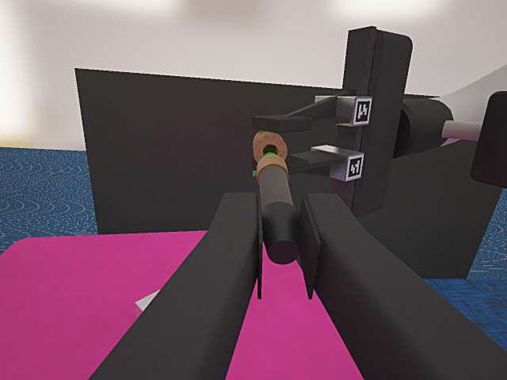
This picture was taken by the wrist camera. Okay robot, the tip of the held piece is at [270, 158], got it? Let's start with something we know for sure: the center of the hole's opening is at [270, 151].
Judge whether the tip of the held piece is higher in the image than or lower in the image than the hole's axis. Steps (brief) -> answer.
Tip at [270, 158], hole at [270, 151]
Gap along the axis ≈ 9.9 mm
Pushed straight in, it lands at [268, 153]
Its miss has a component of 1.8 px down in the image
Scale that way ≈ 1.94 px/mm
Offset = 1.8 / 1.94 = 0.9 mm
Final answer: lower

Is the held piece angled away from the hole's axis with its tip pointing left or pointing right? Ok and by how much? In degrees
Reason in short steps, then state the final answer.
Tip at [270, 158]
50 mm back along its center line: [278, 219]
If it were straight, that would be at [281, 196]
The difference has a component of 1.8 px left
At about 3.24 px/mm, that's 1.8 / 3.24 = 0.6 mm
Its rear end leans asin(0.6 / 50) = 1° that way, so its tip points right
Final answer: 1° right

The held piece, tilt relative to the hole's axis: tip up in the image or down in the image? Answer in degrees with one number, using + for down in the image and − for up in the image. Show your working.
Tip at [270, 158]
50 mm back along its center line: [278, 219]
If it were straight, that would be at [281, 196]
The difference has a component of 23.0 px down in the image
At about 2.97 px/mm, that's 23.0 / 2.97 = 7.7 mm
Its rear end leans asin(7.7 / 50) = 9° that way, so its tip points up in the image
Final answer: -9

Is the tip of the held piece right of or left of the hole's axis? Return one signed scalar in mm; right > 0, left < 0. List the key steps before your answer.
Tip at [270, 158], hole at [270, 151]
Gap along the axis ≈ 9.9 mm
Pushed straight in, it lands at [268, 153]
Its miss has a component of 1.6 px left
Scale that way ≈ 1.97 px/mm
Offset = 1.6 / 1.97 = 0.8 mm
Final answer: -0.8
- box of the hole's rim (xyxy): [263, 144, 277, 159]
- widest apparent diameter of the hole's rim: 15 px
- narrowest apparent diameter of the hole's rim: 14 px
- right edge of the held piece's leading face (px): [275, 158]
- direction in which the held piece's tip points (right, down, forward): [0.00, -0.48, 0.87]
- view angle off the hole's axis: 13°
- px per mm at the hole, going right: 2.0
